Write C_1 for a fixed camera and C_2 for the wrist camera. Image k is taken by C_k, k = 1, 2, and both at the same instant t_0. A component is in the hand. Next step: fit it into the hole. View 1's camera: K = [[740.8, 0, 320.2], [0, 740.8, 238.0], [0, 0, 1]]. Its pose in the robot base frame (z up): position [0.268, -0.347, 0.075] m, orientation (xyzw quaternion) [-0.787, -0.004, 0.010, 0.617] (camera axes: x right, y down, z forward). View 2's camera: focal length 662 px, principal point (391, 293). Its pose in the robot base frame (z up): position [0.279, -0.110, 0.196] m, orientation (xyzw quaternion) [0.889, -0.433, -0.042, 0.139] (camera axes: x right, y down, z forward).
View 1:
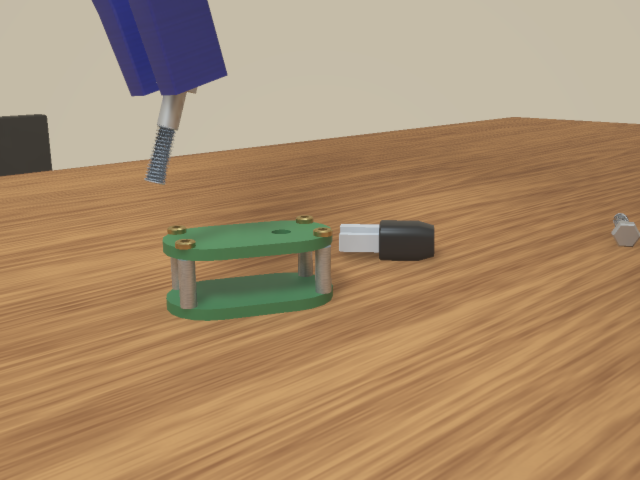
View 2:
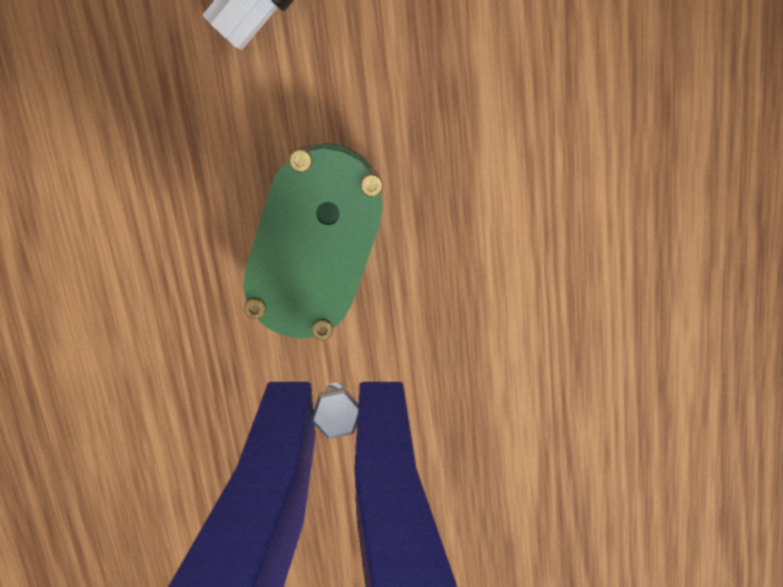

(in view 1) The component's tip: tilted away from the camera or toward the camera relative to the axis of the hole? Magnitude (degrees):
6° toward
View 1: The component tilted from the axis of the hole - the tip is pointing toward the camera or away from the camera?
Toward
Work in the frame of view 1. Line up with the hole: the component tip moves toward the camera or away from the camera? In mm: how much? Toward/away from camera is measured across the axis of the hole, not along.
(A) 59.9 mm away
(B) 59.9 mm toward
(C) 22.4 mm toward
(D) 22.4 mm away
D
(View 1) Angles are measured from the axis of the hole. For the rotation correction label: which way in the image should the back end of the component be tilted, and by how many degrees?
Left, 16°
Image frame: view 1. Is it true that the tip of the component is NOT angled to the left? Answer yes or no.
no
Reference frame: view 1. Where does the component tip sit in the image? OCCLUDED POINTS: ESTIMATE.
(154, 182)
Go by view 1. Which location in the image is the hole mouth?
(281, 231)
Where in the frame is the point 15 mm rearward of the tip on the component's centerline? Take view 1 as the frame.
(167, 128)
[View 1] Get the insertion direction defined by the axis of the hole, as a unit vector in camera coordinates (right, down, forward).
[0.01, 0.97, 0.24]
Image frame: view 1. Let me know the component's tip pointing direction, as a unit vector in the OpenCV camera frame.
[-0.25, 0.96, 0.09]
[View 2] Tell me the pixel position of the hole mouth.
(327, 213)
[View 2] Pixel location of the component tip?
(335, 393)
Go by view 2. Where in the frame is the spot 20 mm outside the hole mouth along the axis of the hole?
(323, 227)
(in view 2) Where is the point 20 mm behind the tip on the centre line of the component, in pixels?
(336, 406)
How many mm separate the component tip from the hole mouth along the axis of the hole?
20.6 mm
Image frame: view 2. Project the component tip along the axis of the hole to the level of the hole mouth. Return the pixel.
(338, 362)
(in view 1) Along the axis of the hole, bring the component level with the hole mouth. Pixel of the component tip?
(159, 255)
